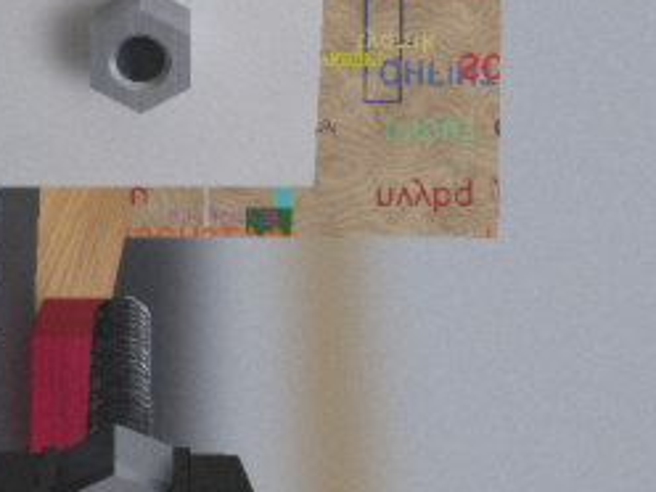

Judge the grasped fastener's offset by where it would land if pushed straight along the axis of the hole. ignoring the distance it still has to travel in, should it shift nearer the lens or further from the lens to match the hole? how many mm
nearer the lens, 10 mm

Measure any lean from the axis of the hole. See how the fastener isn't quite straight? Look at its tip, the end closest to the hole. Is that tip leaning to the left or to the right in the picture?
Left

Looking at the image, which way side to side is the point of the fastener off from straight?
Left

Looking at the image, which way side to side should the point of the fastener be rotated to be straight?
Right
